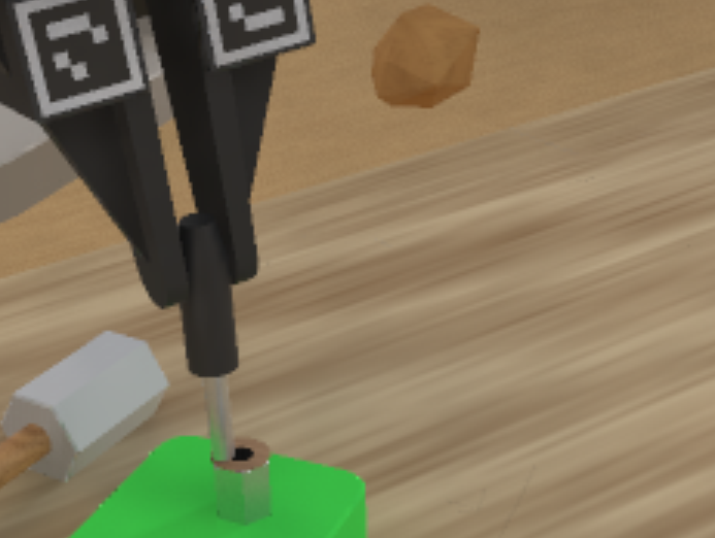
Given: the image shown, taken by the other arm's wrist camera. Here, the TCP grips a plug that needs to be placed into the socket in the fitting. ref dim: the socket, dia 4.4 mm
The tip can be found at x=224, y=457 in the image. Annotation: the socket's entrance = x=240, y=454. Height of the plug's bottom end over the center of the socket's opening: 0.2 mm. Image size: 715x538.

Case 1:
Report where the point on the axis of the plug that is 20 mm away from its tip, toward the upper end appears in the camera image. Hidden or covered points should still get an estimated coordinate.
x=212, y=354

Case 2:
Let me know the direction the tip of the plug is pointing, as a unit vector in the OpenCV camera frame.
[0.08, 0.83, 0.55]

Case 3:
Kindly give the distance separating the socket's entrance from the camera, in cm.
24.3 cm

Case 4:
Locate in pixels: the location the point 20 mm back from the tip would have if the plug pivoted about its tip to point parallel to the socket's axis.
x=216, y=353

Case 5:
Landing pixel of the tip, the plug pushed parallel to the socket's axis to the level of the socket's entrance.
x=224, y=458

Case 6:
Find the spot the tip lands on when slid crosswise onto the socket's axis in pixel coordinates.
x=240, y=453

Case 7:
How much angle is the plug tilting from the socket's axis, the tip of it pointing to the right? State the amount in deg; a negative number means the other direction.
2.0

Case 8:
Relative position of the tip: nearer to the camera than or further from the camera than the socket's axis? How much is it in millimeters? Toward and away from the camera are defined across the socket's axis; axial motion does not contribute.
1 mm nearer
